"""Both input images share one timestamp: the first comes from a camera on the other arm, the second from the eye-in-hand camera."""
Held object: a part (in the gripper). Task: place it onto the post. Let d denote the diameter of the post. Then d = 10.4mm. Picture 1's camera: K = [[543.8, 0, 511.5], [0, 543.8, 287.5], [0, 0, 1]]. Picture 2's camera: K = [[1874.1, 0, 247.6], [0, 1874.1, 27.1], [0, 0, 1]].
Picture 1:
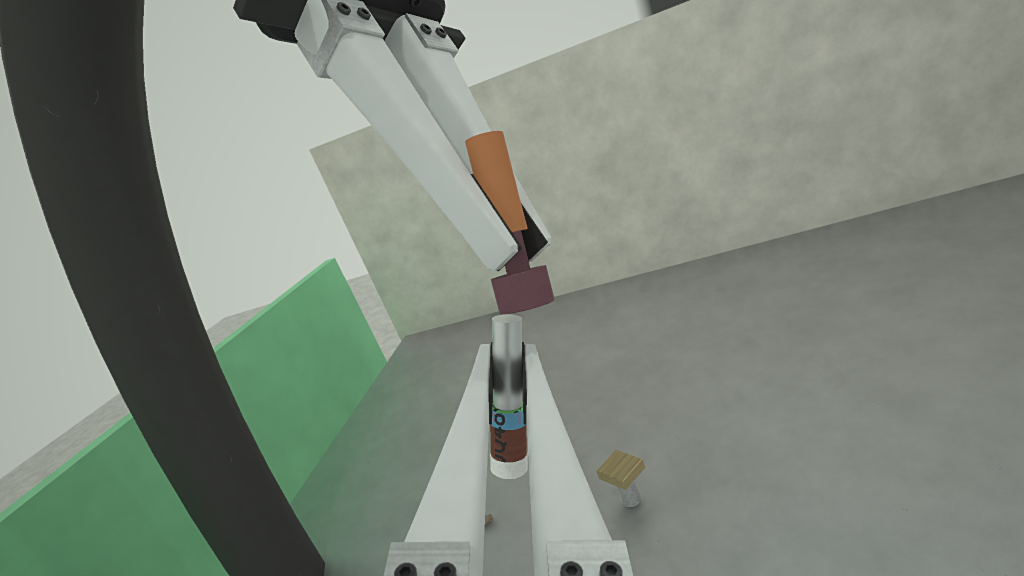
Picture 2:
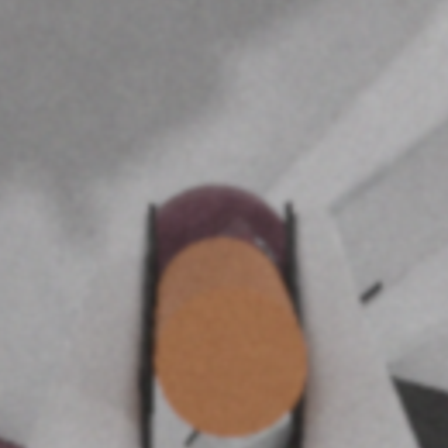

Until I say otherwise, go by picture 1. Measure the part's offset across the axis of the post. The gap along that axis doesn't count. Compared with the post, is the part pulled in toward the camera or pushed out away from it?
Pulled in
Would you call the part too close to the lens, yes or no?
Yes
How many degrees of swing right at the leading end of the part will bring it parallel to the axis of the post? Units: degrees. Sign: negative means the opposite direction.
-14
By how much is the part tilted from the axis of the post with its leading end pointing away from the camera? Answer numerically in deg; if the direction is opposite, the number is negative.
-9
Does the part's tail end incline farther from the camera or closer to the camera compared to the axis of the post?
farther
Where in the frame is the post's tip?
[506, 318]
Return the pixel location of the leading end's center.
[527, 306]
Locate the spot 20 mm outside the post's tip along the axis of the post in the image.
[506, 261]
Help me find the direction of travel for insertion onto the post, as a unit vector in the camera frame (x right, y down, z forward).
[0.01, 0.97, 0.23]
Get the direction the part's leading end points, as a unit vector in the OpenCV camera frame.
[0.25, 0.97, 0.07]
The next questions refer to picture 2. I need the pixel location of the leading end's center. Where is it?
[215, 266]
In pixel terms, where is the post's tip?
[224, 339]
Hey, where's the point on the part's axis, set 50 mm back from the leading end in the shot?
[228, 345]
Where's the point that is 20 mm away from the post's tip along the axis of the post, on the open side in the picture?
[225, 320]
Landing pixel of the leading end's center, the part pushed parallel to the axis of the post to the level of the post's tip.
[215, 272]
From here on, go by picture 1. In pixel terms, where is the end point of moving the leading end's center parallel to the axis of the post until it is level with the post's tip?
[527, 321]
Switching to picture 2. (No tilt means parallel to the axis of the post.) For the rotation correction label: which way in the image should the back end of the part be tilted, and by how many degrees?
Left, 2°
